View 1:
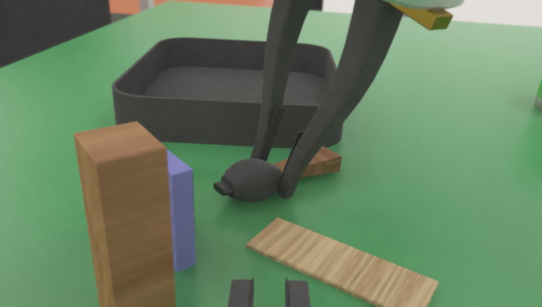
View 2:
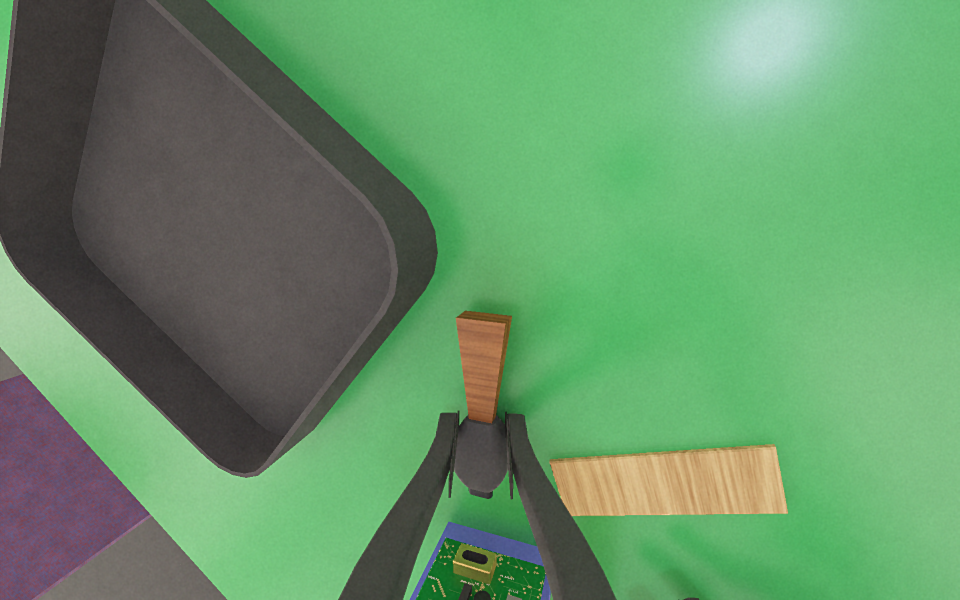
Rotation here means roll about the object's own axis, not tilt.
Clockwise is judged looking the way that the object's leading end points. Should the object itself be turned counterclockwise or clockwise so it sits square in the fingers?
counterclockwise
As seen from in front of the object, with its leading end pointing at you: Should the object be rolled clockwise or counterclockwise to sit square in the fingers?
clockwise
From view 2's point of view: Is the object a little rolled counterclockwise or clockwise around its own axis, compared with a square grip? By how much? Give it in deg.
clockwise, 17.6°
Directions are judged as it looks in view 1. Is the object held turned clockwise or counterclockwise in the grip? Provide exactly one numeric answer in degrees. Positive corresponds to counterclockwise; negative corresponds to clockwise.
17.6
